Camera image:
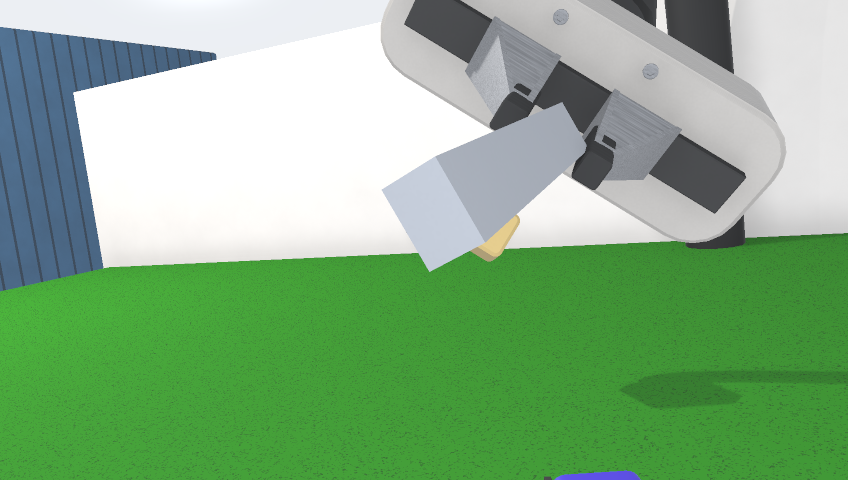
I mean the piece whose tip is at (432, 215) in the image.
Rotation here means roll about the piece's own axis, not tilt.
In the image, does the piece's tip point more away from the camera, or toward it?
Toward

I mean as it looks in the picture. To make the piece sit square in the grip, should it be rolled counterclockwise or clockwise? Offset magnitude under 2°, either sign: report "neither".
Counterclockwise

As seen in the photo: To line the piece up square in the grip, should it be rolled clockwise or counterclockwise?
Counterclockwise

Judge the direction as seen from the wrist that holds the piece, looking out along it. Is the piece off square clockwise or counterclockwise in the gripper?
Counterclockwise

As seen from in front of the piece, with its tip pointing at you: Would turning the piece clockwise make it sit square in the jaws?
No
